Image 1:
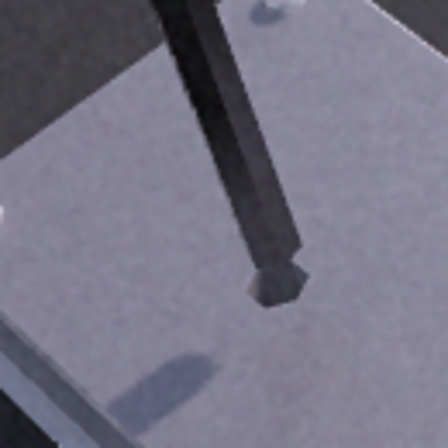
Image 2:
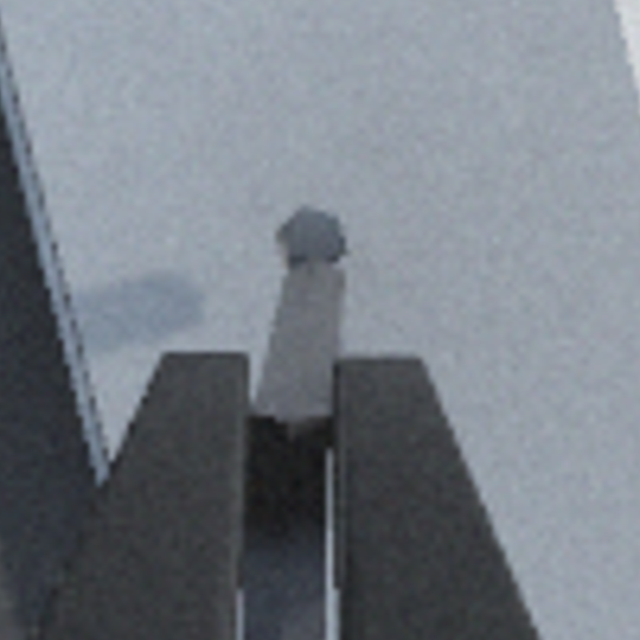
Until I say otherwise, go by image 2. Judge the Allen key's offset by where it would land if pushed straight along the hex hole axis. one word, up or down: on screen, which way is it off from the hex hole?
down

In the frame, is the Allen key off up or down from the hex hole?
down

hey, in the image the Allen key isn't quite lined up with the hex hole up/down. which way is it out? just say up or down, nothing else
down

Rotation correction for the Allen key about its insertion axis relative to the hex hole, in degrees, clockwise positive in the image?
-15

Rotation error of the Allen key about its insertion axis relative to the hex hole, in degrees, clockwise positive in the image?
+15

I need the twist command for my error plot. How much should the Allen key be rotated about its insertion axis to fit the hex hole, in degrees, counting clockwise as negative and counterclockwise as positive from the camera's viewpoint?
15°
